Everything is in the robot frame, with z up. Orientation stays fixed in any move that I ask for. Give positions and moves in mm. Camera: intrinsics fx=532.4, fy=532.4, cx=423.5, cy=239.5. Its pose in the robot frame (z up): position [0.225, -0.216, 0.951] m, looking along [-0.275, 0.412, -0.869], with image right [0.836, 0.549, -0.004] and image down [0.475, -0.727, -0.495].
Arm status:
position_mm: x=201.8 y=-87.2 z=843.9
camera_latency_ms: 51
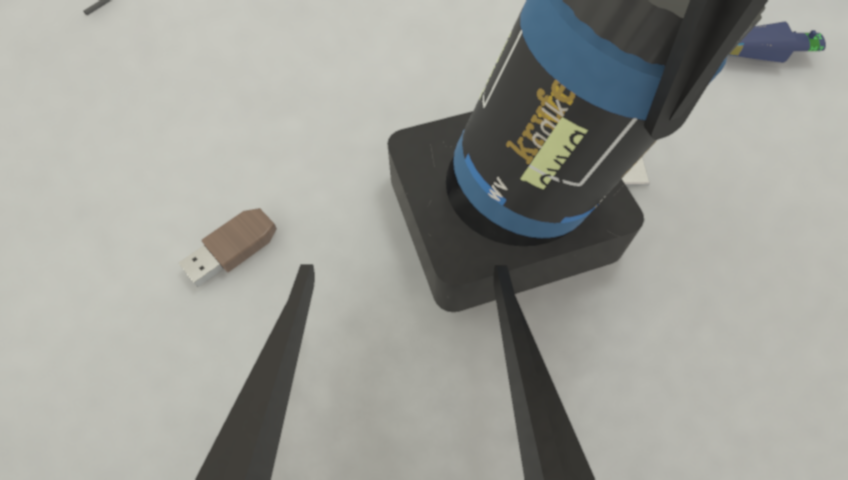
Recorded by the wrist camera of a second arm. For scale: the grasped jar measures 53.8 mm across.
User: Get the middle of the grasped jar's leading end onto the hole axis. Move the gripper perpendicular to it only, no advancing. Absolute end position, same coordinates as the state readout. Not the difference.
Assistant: x=200.2 y=-84.6 z=843.9
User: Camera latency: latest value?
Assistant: 51 ms
